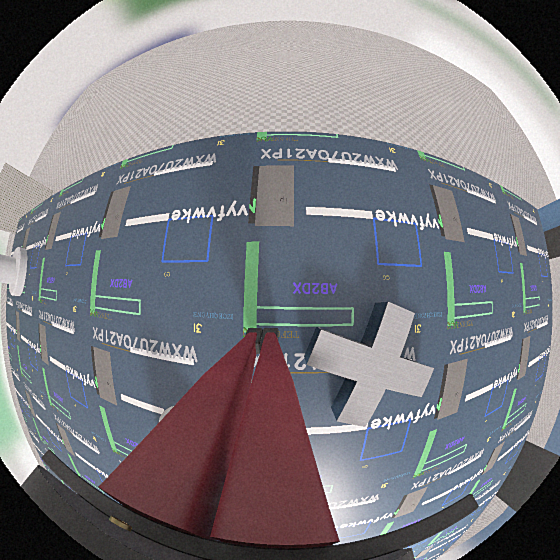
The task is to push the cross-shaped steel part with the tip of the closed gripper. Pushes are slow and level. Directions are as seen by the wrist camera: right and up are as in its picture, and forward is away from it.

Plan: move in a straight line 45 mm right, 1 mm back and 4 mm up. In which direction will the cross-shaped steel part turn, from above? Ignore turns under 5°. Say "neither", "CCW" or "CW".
CW

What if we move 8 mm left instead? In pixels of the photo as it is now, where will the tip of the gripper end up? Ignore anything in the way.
(250, 332)

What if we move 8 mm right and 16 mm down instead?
(275, 355)
